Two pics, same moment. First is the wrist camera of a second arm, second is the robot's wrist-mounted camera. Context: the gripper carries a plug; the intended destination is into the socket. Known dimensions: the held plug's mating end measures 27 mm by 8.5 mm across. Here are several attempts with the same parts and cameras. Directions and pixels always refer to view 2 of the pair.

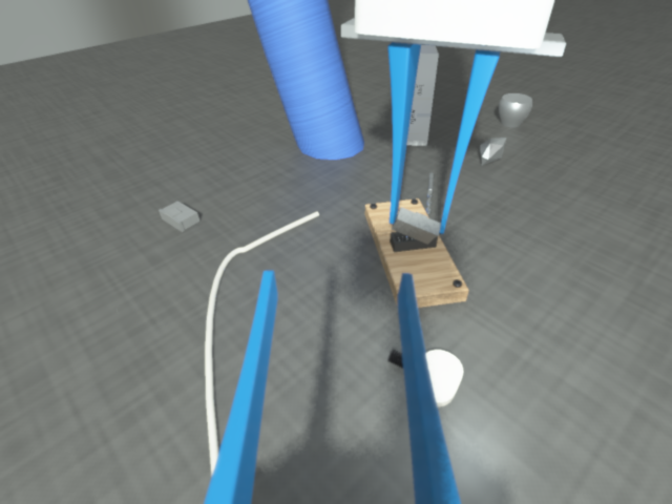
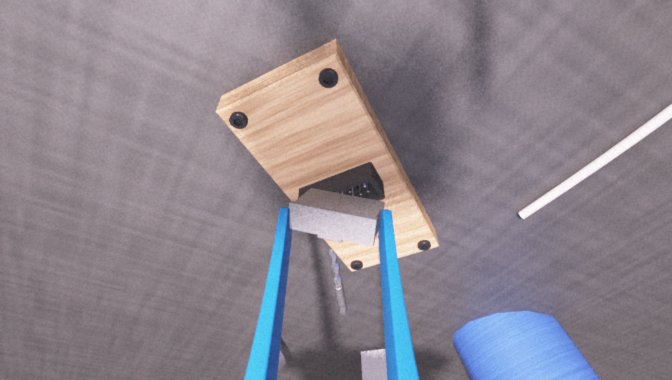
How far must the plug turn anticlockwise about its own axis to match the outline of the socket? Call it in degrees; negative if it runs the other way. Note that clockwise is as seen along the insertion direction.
28

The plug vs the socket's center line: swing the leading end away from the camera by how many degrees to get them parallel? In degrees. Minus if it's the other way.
-27

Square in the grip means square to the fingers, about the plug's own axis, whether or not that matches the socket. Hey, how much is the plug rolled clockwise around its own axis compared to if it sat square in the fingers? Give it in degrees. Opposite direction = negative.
4

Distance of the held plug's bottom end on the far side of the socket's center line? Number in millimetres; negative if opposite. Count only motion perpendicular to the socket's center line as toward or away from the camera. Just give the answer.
-3.8

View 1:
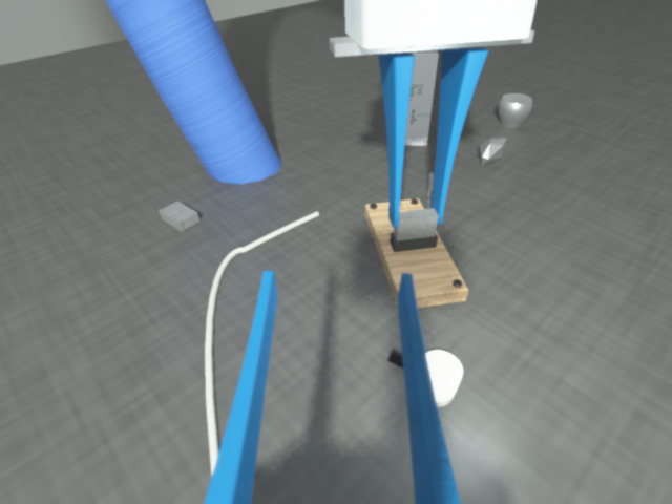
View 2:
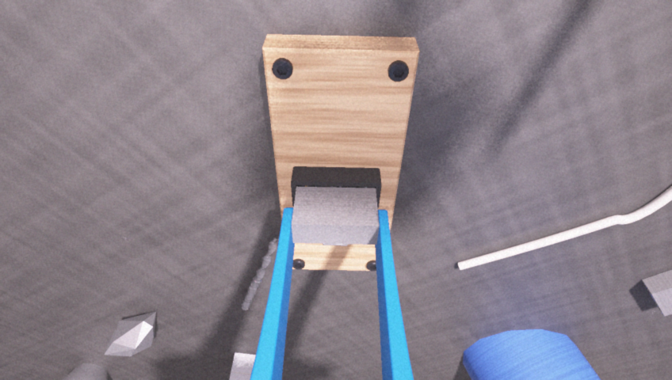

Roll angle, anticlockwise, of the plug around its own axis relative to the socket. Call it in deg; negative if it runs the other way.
0

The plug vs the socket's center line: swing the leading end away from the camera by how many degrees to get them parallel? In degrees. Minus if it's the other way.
0

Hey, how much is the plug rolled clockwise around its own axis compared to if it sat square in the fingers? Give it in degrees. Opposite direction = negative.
0

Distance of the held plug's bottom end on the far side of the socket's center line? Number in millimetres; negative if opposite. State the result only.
0.0

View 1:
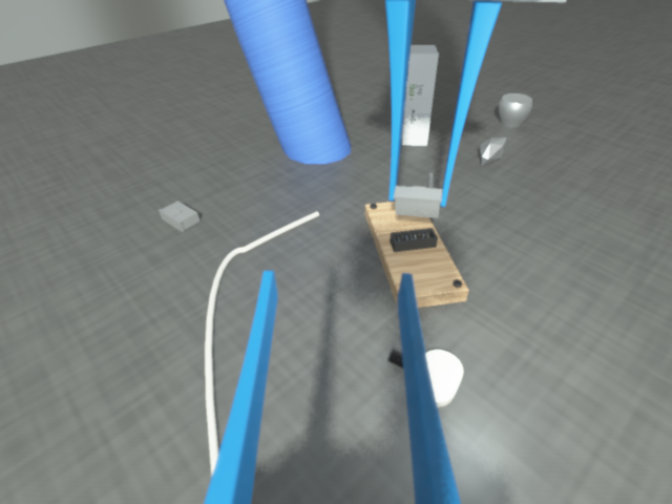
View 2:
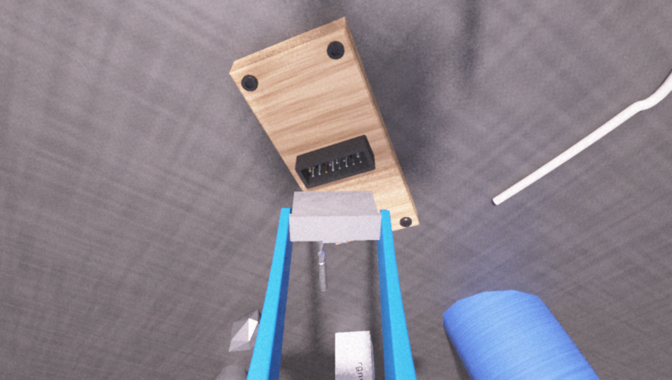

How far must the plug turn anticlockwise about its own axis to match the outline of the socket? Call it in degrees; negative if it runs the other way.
23

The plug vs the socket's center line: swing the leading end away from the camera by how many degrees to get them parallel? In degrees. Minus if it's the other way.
-16

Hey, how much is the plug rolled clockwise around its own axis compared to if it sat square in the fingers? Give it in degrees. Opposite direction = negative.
0

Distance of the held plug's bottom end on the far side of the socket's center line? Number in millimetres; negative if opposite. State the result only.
-5.0

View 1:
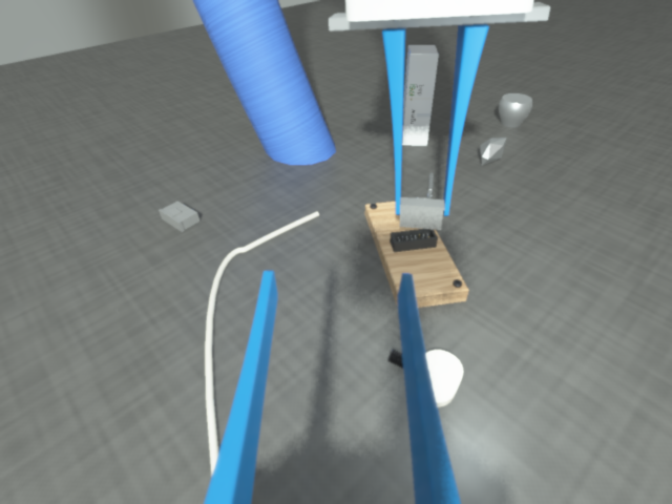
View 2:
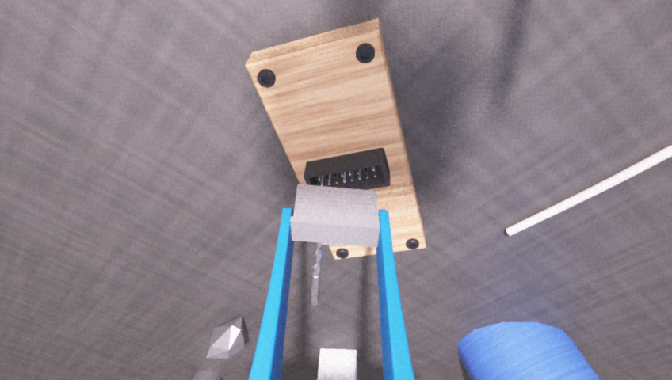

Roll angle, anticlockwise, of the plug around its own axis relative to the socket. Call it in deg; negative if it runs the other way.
-22

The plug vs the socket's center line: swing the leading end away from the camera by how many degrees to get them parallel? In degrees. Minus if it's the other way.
0

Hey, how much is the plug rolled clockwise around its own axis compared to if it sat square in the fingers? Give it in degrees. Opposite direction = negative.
5

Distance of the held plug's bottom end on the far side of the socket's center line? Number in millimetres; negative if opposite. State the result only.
-2.7

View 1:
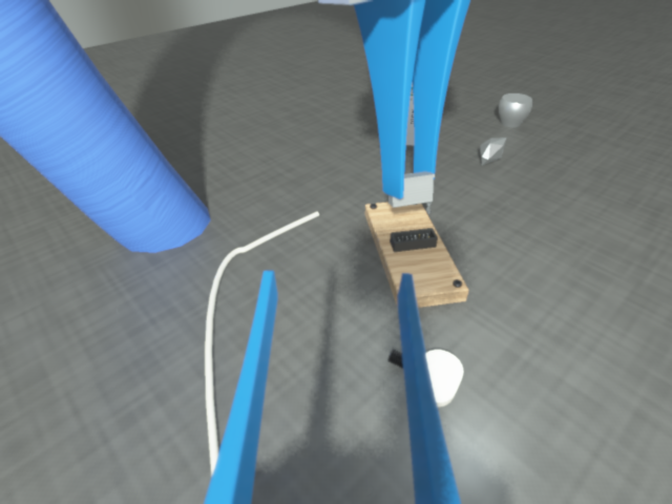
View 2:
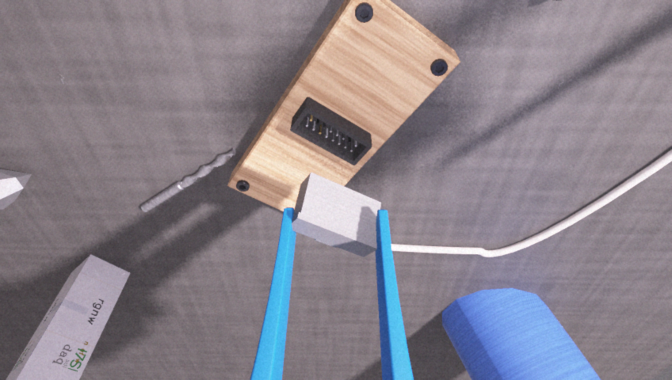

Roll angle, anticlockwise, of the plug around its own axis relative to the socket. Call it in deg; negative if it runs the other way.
5

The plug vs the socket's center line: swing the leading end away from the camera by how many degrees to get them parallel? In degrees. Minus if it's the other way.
14

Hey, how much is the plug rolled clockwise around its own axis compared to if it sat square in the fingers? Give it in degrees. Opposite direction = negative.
27

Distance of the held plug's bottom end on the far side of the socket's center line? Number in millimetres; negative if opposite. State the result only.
3.1
